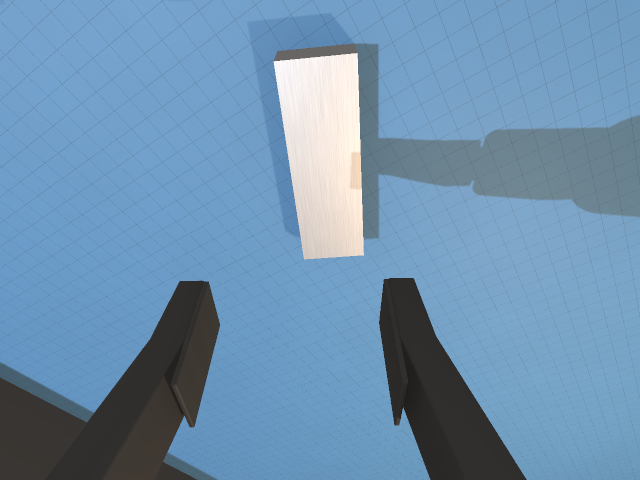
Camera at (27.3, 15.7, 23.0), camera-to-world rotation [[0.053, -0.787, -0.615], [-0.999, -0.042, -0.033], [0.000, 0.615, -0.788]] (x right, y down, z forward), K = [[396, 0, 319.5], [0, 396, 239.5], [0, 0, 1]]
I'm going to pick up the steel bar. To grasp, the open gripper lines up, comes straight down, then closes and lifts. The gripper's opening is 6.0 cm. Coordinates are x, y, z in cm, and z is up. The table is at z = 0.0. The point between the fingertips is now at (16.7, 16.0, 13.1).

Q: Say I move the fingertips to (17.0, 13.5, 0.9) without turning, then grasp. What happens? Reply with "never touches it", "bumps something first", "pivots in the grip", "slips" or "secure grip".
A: bumps something first

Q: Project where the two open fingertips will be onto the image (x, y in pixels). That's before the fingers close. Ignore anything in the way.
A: (297, 152) and (397, 150)

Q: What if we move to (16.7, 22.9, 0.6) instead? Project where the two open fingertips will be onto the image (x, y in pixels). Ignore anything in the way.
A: (142, 145) and (241, 144)

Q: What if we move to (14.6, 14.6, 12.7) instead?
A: (257, 333) and (406, 331)

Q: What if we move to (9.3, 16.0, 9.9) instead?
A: (242, 353) and (353, 352)

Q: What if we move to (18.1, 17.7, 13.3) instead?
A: (156, 278) and (335, 276)

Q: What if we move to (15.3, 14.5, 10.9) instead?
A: (263, 289) and (403, 287)

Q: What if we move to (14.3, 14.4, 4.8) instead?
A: (277, 225) and (384, 223)

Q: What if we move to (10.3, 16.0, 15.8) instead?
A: (216, 462) and (363, 461)
